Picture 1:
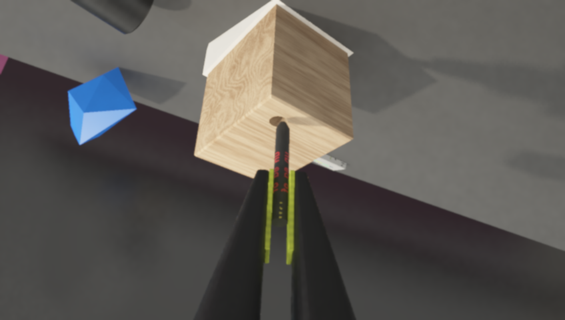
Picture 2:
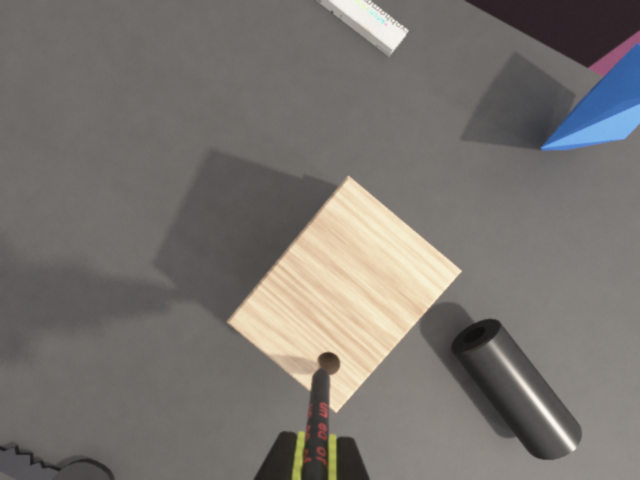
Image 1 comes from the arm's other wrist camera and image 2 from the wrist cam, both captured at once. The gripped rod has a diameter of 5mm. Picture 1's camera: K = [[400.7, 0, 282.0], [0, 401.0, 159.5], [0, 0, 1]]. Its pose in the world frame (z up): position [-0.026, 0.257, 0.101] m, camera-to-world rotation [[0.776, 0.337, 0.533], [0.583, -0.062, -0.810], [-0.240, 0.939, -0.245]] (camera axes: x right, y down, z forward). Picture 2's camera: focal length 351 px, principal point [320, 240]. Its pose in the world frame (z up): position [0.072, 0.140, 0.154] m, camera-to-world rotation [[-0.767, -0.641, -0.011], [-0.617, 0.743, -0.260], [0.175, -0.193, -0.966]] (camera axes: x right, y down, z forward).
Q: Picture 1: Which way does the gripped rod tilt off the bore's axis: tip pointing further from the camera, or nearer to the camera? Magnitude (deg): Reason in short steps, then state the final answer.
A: Tip at [283, 123]
30 mm back along its center line: [280, 192]
If it were straight, that would be at [280, 200]
The difference has a component of 6.8 px nearer to the camera
At about 1.34 px/mm, that's 6.8 / 1.34 = 5.1 mm
Its back end leans asin(5.1 / 30) = 10° that way, so its tip points further from the camera
Answer: 10° further
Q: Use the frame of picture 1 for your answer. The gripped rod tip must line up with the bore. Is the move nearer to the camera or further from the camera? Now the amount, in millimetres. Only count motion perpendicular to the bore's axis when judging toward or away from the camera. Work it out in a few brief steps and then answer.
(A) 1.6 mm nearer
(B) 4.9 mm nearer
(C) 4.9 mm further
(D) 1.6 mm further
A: Picture 1: tip at [283, 123], bore at [278, 121]
Picture 2: tip at [321, 372], bore at [328, 363]
Let g be the gap along the axis, d the offset away from picture 1's camera, and s the offset to the right in picture 1
s ≈ 1.8 mm
In picture 1 it looks 0.7 mm out along the axis: 0.81 g + 0.58 d = 0.7
In picture 2 it looks 2.3 mm out along the axis: 0.39 g - 0.92 d = 2.3
Solving: g = 2.0 mm, d = -1.6 mm
Answer: D
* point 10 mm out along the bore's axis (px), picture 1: [277, 144]
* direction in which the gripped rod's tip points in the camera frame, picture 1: [0.03, -0.77, 0.64]
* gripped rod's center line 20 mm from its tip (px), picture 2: [317, 426]
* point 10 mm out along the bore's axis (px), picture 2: [327, 380]
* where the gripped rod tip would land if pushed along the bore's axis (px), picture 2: [321, 368]
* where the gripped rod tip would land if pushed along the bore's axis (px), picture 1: [283, 119]
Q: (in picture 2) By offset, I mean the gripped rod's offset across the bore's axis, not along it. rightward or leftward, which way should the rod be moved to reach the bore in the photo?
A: rightward
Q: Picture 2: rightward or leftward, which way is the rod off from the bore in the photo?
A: leftward
